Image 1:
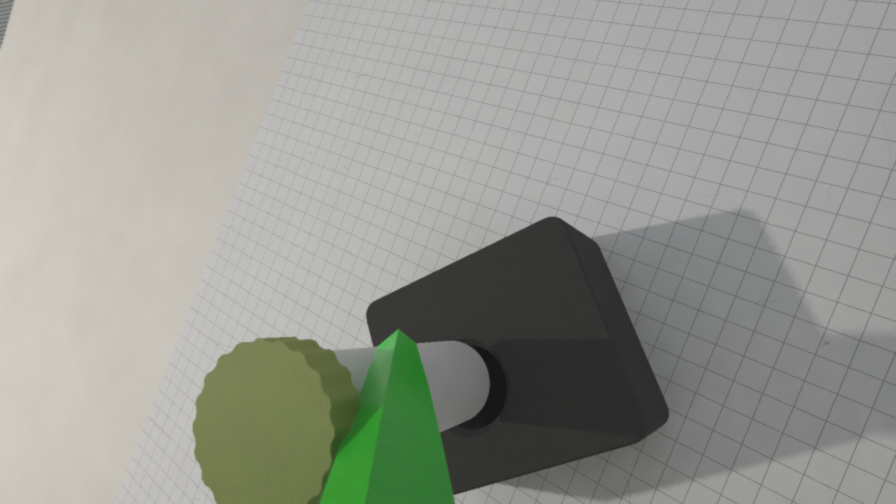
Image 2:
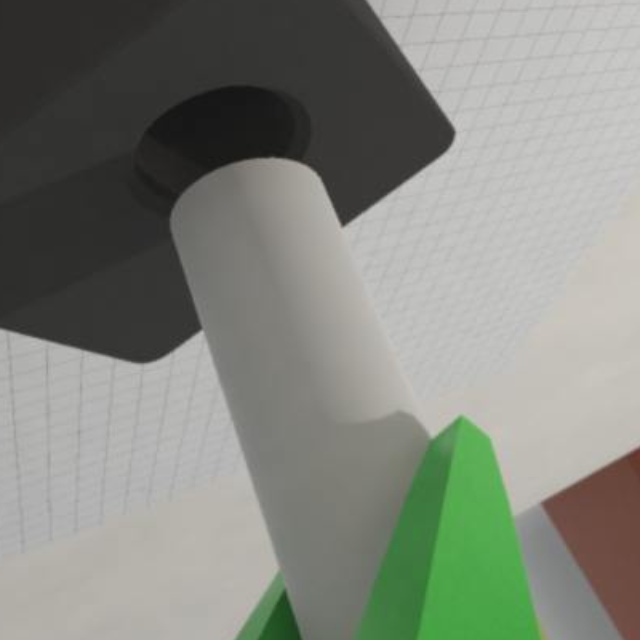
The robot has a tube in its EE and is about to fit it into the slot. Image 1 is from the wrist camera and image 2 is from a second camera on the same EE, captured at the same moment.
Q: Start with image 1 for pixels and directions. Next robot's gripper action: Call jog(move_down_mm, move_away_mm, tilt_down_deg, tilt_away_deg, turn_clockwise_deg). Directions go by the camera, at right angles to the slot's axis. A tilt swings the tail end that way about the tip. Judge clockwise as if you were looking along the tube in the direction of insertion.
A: jog(2.2, 0.5, -4, 6, 0)
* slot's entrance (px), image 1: [466, 386]
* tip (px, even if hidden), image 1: [452, 381]
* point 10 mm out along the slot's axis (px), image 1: [451, 388]
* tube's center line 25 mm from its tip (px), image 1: [416, 390]
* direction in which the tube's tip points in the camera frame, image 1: [0.40, 0.13, 0.90]
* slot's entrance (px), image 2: [223, 155]
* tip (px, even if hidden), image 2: [248, 206]
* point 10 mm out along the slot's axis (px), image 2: [247, 200]
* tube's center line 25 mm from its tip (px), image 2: [295, 331]
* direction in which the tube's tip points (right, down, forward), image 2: [-0.43, -0.79, 0.44]
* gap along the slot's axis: 10 mm
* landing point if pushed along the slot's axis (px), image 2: [225, 163]
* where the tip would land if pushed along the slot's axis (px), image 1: [467, 379]
